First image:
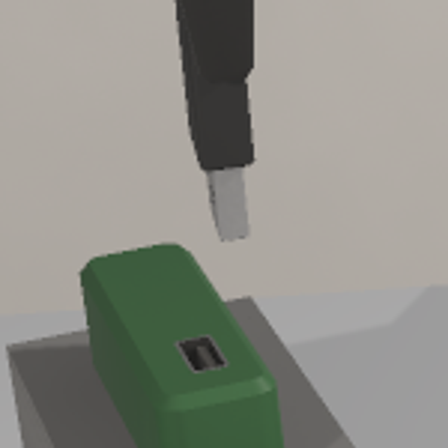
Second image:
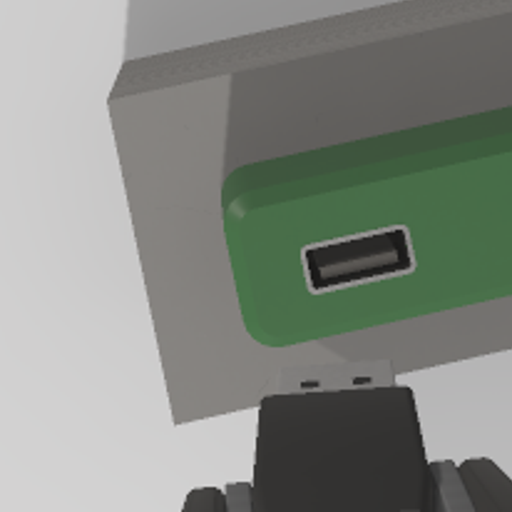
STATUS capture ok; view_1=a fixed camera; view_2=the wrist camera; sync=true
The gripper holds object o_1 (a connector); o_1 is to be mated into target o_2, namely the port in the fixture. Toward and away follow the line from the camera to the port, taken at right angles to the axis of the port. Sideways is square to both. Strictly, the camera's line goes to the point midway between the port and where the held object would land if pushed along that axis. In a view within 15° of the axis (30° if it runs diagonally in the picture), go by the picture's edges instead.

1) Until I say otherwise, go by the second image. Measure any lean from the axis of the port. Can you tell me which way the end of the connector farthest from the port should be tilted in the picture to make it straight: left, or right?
Right
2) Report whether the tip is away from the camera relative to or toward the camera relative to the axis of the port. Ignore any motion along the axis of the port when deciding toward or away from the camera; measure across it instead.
away
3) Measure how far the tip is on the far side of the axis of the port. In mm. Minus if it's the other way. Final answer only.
5
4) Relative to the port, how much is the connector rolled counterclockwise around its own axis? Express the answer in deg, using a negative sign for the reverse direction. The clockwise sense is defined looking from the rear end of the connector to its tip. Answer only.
-7
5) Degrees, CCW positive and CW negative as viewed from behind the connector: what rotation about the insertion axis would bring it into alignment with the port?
7°
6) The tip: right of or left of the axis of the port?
left
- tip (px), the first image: [230, 223]
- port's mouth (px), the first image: [201, 353]
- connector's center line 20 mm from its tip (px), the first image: [216, 100]
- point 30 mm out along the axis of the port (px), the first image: [176, 171]
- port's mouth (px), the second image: [358, 259]
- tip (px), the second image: [336, 384]
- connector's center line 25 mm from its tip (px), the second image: [342, 491]
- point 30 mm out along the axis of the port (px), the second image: [394, 337]
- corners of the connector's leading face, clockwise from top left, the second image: [277, 366], [391, 358], [396, 401], [281, 410]
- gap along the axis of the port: 23 mm
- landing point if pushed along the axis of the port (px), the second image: [317, 318]
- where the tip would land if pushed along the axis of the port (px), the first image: [247, 361]
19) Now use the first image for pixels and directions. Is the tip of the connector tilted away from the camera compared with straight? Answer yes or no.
yes
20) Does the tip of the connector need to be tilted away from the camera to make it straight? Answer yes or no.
no
